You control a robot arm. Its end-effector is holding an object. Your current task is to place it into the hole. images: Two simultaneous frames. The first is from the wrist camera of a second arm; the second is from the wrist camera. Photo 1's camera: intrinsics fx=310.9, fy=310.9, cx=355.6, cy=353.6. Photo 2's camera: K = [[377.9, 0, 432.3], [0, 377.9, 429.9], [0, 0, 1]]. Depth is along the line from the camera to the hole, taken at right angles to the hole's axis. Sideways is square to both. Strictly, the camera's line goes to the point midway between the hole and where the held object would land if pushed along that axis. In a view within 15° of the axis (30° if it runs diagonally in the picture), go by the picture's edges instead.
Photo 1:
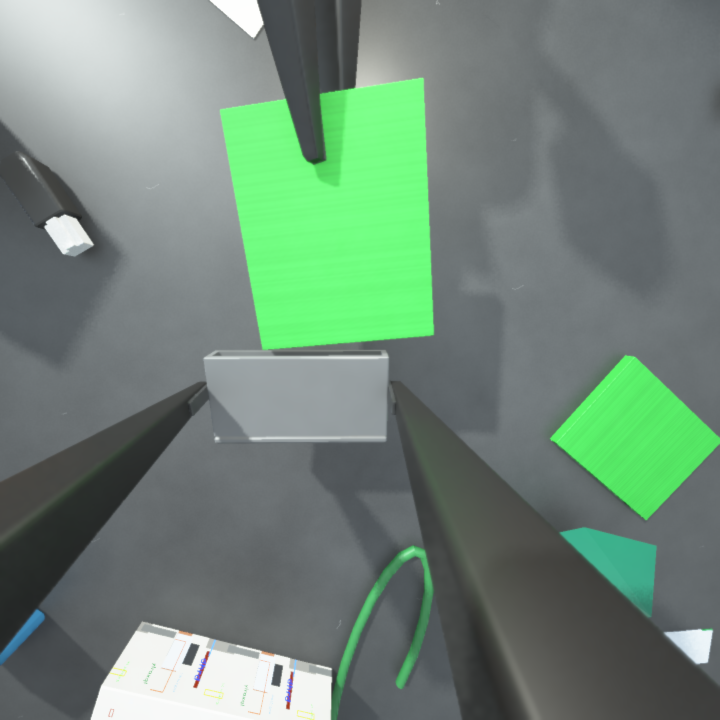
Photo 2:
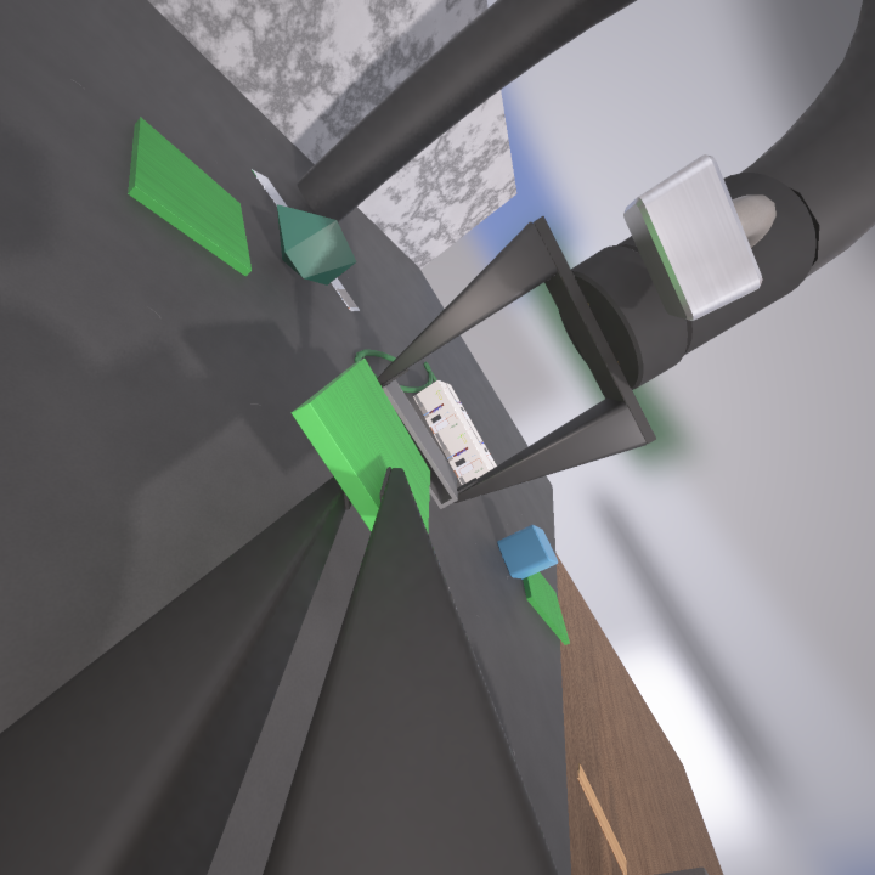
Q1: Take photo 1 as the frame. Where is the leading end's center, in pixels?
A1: x=346, y=341
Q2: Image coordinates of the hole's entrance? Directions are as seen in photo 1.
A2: x=298, y=353
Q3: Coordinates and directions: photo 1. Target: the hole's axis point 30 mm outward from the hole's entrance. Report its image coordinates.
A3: x=294, y=277
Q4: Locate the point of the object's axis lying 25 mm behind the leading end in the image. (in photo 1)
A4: x=339, y=276
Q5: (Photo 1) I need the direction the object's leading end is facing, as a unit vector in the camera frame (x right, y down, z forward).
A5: [0.10, 0.96, 0.24]
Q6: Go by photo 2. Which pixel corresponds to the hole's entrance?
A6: x=413, y=450
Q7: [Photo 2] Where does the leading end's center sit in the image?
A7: x=393, y=420
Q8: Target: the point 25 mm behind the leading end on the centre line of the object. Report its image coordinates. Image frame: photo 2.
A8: x=387, y=437
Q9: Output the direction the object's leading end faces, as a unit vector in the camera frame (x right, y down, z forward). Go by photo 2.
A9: [0.01, -0.33, 0.94]
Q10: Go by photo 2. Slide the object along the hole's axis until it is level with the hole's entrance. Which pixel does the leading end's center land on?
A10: x=395, y=418
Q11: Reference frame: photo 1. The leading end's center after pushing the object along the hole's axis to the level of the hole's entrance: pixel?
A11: x=347, y=354
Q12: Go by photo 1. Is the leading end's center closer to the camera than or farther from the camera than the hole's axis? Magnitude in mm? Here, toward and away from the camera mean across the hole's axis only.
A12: 3 mm closer
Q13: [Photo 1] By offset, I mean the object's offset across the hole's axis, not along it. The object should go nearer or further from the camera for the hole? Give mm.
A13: Further, 3 mm.
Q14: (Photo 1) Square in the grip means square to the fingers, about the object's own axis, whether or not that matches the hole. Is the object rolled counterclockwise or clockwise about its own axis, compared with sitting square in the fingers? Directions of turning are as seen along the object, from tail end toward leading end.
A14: Counterclockwise
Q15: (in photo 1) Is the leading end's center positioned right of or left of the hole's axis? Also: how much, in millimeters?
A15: 19 mm right
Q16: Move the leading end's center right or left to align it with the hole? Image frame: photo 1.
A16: Left
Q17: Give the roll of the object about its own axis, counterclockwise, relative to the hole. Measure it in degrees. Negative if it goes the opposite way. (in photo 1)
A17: -4
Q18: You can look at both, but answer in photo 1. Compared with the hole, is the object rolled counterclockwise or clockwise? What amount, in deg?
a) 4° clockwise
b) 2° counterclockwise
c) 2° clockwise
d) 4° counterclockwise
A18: a
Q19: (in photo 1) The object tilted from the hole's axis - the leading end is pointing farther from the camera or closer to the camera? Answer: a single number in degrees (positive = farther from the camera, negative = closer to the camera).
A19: -2
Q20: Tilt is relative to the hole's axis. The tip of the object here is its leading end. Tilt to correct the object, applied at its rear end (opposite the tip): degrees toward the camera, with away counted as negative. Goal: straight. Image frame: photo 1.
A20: 2°
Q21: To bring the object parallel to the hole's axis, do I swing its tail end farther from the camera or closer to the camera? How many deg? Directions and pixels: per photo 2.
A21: 4° closer
